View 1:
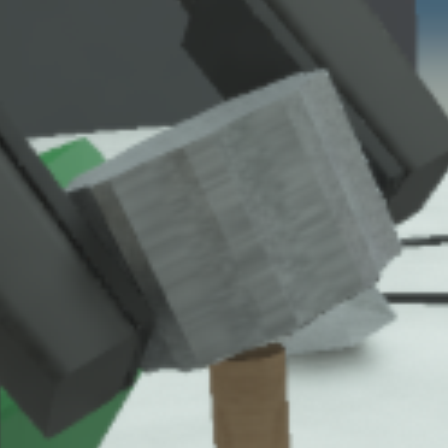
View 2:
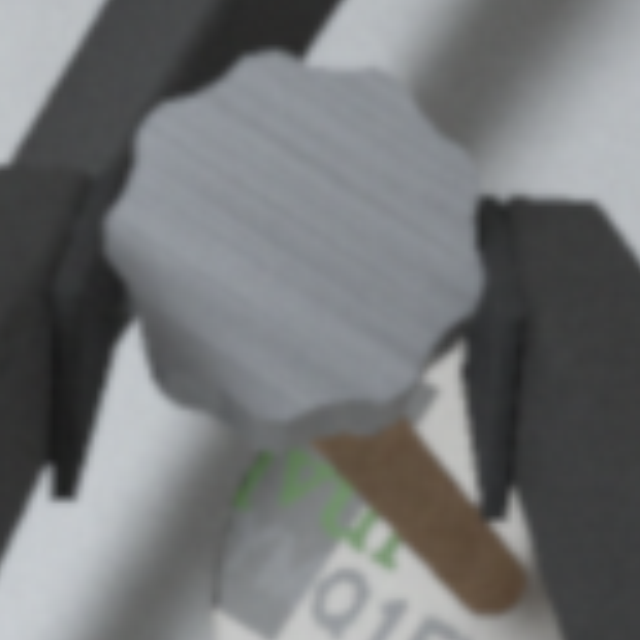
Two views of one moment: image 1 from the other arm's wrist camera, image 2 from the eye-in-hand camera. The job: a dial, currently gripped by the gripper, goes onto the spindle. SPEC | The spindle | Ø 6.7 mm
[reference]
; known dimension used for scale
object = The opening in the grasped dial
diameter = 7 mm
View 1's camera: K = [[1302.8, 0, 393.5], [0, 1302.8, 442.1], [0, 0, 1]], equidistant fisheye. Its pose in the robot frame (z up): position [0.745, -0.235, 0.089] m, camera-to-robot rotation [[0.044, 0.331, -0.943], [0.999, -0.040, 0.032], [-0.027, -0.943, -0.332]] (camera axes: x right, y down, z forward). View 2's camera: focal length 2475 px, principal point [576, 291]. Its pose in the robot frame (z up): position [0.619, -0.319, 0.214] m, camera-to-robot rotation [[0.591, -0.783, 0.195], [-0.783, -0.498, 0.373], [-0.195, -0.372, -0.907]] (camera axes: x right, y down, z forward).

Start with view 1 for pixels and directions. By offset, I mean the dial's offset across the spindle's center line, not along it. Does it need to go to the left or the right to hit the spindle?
left
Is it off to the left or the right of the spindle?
right
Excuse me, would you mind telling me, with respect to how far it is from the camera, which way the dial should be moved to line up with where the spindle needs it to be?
Farther from the camera
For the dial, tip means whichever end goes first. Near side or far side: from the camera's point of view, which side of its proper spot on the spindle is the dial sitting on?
Near side
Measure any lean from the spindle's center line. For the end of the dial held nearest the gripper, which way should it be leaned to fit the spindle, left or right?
right
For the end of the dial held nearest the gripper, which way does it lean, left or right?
left
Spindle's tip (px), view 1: [246, 350]
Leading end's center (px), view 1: [270, 305]
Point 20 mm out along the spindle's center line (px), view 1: [233, 116]
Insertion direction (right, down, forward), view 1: [0.03, 0.94, 0.33]
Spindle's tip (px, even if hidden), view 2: [308, 370]
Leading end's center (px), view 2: [295, 283]
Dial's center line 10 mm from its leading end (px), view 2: [297, 252]
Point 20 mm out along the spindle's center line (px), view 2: [213, 260]
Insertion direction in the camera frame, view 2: [0.19, 0.37, 0.91]
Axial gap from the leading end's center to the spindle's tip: 5 mm
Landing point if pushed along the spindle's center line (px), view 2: [315, 308]
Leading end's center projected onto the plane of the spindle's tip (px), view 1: [273, 361]
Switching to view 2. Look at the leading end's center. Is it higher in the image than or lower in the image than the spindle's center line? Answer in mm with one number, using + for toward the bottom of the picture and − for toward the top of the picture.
-5
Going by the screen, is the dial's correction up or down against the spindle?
The correction is down on the screen.
